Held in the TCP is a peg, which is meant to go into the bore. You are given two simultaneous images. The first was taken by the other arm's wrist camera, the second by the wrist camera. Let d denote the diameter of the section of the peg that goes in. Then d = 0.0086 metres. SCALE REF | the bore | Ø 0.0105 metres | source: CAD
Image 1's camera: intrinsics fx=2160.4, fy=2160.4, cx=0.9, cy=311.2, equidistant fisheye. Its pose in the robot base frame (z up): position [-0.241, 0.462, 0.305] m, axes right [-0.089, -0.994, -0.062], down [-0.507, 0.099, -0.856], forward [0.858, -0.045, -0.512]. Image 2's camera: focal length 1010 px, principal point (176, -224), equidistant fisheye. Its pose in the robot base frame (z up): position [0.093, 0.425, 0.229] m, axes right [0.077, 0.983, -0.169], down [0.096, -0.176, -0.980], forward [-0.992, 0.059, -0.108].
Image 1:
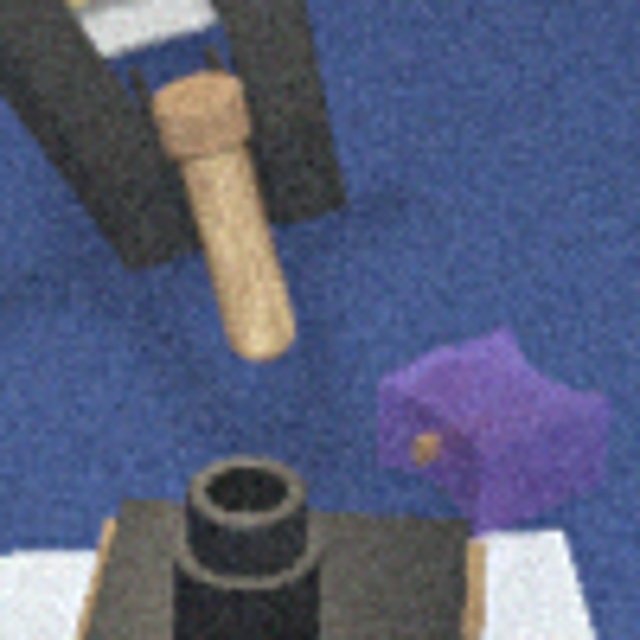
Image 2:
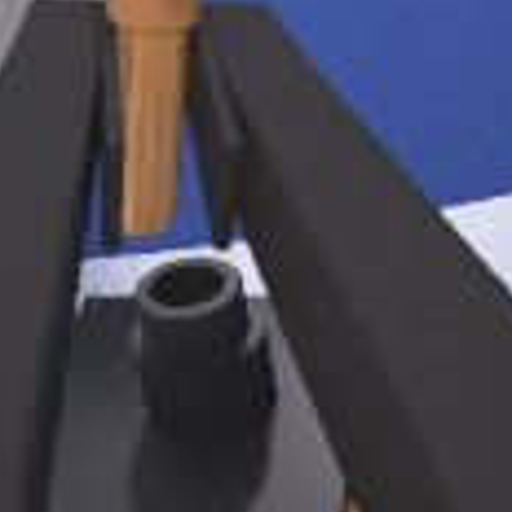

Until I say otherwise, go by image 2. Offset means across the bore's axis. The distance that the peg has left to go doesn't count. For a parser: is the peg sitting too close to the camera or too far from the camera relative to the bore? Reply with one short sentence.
It is too close to the camera.

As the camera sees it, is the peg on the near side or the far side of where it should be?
the near side
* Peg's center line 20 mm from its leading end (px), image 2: (148, 96)

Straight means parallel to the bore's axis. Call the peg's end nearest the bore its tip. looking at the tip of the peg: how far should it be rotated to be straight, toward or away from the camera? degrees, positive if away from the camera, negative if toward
-5°

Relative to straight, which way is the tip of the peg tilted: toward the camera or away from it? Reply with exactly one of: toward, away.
away
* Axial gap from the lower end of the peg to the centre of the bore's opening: 14.7 mm

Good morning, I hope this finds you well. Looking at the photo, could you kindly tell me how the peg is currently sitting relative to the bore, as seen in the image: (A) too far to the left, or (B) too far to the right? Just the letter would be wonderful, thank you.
A
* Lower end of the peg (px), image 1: (267, 355)
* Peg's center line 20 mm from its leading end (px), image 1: (229, 216)
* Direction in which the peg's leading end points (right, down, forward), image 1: [0.29, 0.85, 0.44]
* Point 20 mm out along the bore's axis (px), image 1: (246, 354)
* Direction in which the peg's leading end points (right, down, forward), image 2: [-0.06, 0.98, 0.17]
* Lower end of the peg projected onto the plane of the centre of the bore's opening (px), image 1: (267, 453)

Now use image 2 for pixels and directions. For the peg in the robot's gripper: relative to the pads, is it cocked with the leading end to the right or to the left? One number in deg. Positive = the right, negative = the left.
0
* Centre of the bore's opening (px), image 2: (187, 285)
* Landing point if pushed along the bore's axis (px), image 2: (161, 321)

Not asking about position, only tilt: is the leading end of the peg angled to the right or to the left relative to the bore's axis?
Left
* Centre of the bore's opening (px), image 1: (246, 489)
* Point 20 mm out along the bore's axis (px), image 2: (161, 164)
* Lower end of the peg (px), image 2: (141, 232)

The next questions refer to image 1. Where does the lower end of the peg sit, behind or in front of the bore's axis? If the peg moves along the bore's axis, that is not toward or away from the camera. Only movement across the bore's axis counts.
Behind

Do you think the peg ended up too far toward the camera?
No
